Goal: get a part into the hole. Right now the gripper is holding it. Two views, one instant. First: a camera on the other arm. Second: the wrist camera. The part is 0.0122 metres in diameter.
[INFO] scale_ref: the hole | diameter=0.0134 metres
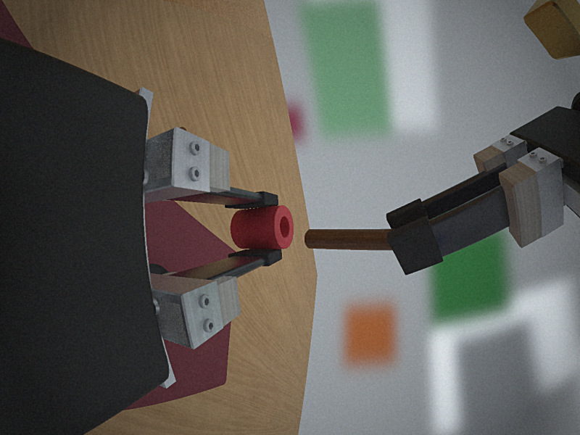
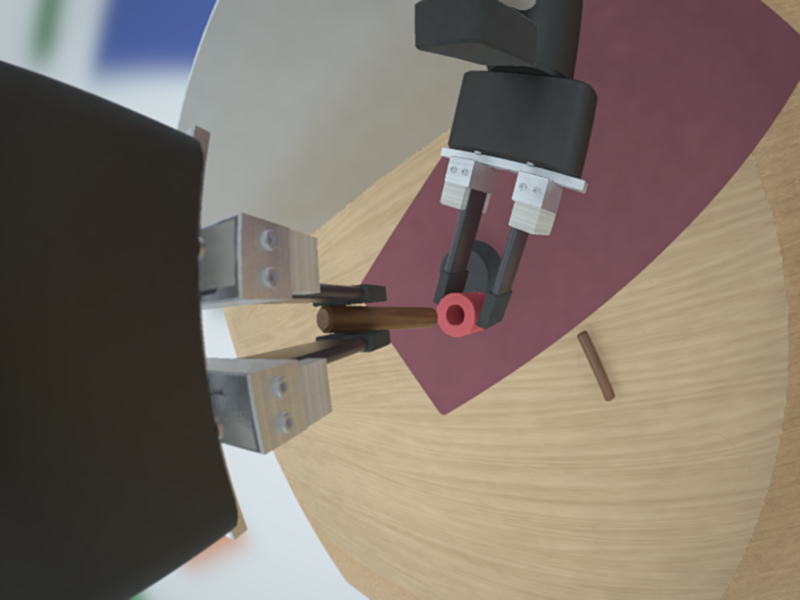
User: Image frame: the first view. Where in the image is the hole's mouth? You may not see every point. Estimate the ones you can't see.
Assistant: (285, 226)
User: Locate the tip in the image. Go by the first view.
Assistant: (307, 238)
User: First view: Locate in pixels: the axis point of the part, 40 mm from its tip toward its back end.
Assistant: (371, 239)
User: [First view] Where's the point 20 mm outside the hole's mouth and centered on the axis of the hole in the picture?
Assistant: (315, 225)
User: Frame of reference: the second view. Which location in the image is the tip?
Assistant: (431, 317)
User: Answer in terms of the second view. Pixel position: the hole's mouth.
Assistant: (454, 315)
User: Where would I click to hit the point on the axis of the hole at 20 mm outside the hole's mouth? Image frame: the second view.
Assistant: (437, 317)
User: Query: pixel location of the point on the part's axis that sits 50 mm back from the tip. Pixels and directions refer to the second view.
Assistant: (371, 318)
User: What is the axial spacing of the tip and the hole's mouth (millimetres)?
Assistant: 12.6 mm
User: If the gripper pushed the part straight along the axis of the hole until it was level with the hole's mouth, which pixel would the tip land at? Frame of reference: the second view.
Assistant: (442, 315)
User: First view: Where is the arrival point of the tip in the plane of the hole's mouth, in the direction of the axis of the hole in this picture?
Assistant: (289, 239)
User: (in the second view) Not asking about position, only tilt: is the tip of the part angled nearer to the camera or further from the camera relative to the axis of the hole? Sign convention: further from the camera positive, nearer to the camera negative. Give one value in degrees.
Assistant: -1
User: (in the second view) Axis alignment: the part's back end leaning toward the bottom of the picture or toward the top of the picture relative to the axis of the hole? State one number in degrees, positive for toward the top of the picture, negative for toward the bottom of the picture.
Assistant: 4
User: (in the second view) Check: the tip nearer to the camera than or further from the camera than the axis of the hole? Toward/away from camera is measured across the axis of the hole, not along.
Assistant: Further
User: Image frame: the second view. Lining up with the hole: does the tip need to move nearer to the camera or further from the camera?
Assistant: Nearer
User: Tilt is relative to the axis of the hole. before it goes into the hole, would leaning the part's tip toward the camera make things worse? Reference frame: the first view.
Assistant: no
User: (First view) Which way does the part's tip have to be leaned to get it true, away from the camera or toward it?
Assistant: Toward
